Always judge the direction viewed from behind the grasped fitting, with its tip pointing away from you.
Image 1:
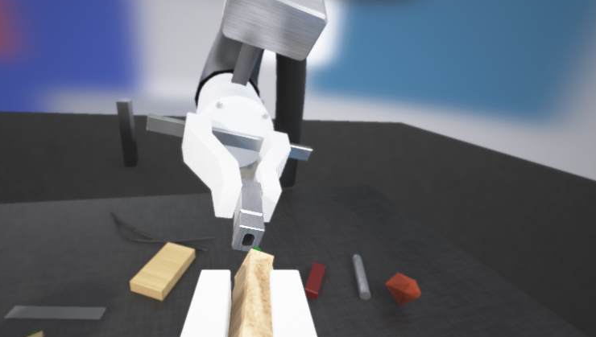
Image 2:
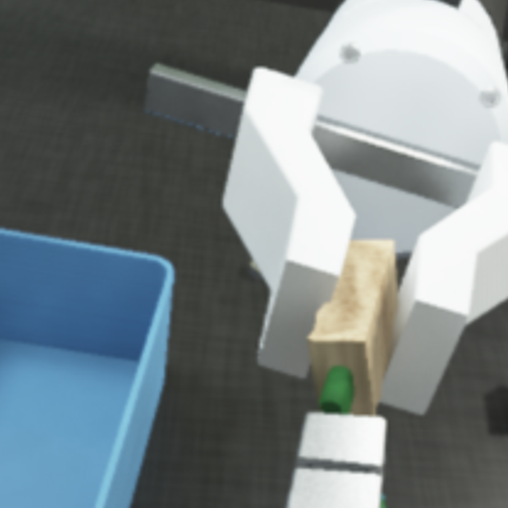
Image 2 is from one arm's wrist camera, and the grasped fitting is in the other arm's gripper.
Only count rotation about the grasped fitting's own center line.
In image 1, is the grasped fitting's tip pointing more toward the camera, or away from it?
Away

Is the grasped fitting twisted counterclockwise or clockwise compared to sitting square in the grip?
Clockwise
